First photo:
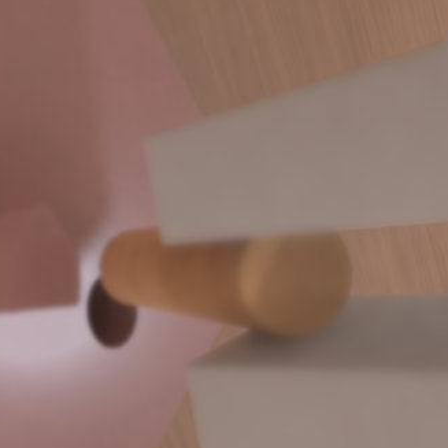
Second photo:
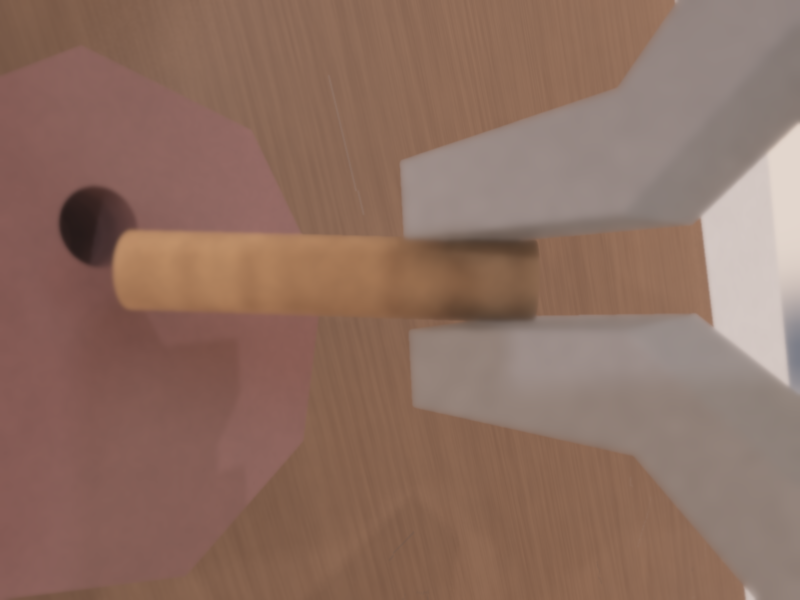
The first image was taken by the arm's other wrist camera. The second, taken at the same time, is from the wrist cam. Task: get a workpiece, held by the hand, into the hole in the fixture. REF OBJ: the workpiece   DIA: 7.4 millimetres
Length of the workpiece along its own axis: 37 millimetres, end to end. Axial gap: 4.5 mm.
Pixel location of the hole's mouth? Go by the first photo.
(112, 310)
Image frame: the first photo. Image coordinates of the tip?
(135, 267)
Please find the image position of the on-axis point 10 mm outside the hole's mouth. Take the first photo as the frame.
(191, 308)
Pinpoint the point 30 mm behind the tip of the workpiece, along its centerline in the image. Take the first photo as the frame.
(252, 273)
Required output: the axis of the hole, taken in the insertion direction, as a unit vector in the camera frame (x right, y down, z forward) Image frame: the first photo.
[-0.78, 0.02, 0.62]
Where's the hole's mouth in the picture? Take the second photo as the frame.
(99, 227)
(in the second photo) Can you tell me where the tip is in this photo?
(132, 269)
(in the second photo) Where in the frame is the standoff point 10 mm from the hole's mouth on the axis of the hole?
(158, 216)
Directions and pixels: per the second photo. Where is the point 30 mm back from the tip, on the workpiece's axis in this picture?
(453, 279)
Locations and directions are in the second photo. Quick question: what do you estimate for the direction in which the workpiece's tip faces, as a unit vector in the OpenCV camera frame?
[-1.00, -0.03, 0.06]
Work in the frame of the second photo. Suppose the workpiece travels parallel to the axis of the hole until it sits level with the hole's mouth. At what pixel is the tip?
(107, 272)
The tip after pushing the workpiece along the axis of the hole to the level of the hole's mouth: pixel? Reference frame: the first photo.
(101, 269)
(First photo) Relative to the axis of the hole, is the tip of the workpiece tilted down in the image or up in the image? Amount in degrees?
up, 3 deg
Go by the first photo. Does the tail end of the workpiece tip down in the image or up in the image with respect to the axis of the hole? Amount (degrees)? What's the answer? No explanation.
down, 3 deg
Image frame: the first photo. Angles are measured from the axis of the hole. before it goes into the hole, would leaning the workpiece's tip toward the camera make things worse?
no
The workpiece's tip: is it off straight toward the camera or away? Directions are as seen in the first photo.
Away, by 35°.
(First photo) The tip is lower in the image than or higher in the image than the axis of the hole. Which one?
higher
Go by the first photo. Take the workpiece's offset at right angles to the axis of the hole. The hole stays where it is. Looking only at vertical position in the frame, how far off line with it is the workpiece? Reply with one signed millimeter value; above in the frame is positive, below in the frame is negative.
+4 mm
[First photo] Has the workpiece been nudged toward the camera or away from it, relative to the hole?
Toward it
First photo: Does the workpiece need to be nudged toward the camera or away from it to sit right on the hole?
Away from it
